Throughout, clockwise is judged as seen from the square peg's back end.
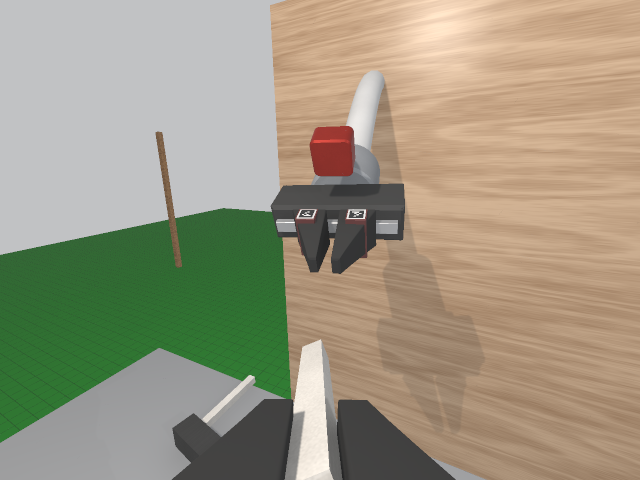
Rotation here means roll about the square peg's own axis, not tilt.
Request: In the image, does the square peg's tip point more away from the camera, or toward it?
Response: Away
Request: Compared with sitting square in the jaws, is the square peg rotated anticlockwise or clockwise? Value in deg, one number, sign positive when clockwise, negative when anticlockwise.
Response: -22
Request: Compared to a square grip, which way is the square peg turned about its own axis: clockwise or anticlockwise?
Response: Anticlockwise
